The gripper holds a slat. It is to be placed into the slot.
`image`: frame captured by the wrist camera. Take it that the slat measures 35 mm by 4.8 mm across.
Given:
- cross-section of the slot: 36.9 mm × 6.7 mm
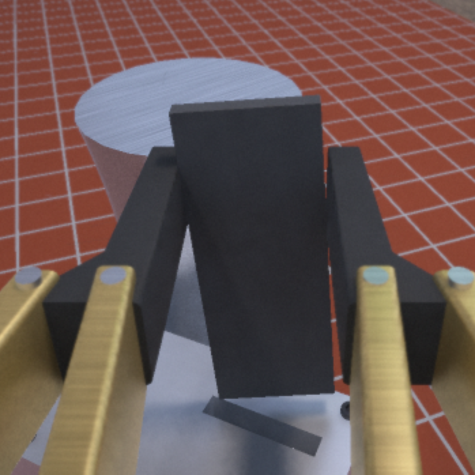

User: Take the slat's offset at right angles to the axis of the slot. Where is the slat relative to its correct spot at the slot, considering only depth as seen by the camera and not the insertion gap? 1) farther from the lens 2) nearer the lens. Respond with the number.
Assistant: 1
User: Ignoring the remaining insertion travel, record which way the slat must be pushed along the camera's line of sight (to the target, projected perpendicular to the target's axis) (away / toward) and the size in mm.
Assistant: Toward, 6.7 mm
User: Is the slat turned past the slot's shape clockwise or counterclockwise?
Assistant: counterclockwise
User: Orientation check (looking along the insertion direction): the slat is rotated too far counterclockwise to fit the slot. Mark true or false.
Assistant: True
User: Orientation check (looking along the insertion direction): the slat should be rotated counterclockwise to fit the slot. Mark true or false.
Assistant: False
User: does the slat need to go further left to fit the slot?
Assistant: yes
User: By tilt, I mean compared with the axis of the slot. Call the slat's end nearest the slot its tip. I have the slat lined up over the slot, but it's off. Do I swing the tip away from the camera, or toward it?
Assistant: Away from the camera.
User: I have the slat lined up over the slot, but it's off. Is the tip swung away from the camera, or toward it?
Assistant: Toward the camera.
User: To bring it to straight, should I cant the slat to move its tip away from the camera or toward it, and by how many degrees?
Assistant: Tip away from the camera, 2°
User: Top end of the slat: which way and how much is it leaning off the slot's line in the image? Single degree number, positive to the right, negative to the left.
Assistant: -4°
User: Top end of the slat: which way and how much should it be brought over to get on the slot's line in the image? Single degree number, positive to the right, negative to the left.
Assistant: 4°
